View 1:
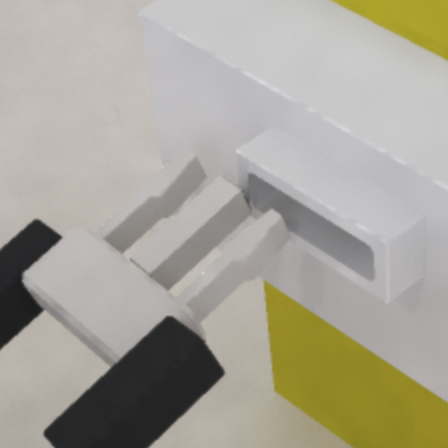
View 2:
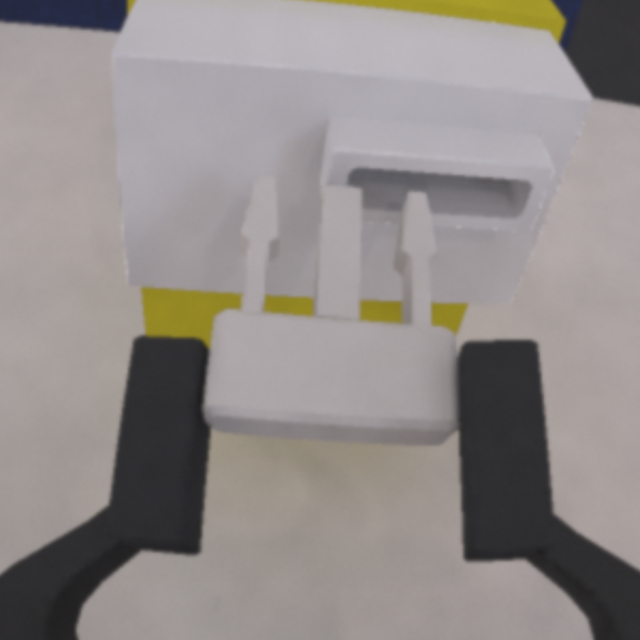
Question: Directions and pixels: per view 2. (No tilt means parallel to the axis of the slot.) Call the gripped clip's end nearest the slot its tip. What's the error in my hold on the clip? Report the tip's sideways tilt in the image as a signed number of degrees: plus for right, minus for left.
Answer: 8°

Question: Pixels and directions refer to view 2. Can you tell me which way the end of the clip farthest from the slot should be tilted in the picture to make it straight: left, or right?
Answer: Right

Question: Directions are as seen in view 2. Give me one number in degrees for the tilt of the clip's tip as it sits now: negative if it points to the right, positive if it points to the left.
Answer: -8°

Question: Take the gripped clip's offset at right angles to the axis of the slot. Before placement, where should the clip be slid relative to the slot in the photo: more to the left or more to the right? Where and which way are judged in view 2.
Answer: It should be slid more to the right.

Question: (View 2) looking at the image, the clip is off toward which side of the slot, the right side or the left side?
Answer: the left side

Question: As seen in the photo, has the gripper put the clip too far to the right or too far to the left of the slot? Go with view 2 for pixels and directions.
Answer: It has put it too far to the left.

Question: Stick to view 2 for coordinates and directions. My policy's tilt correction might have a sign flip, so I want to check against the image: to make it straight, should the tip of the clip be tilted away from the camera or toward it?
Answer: The tip should be tilted away from the camera.

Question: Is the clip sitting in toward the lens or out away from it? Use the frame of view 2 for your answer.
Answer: in

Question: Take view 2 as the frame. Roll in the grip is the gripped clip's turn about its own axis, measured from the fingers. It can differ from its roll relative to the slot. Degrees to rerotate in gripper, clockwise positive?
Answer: -10°
